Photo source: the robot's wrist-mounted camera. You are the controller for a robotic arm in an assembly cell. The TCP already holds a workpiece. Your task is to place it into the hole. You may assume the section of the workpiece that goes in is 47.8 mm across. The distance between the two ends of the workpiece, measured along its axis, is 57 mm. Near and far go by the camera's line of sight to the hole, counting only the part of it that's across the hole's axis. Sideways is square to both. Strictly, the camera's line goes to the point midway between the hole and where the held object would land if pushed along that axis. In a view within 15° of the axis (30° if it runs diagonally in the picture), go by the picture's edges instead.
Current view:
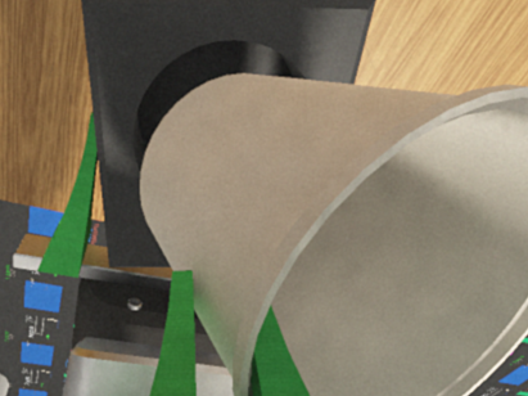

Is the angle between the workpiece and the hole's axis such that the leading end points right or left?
left
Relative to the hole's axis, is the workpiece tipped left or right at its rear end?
right
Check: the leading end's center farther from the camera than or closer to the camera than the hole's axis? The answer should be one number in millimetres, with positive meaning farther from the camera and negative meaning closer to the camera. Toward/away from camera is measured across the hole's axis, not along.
+3
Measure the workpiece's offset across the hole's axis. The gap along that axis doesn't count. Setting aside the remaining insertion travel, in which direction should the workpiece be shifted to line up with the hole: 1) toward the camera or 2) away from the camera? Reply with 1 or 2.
1
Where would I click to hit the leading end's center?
(233, 179)
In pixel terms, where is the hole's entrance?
(225, 142)
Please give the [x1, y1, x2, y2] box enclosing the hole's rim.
[133, 41, 318, 220]
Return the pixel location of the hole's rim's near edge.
(195, 47)
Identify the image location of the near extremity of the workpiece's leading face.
(203, 84)
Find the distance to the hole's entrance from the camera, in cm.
11.6 cm
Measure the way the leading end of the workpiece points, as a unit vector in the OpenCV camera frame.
[-0.36, -0.47, 0.81]
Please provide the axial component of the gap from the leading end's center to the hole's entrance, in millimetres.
16
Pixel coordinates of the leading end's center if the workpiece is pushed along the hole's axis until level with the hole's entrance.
(225, 152)
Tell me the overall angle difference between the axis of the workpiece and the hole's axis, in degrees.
20
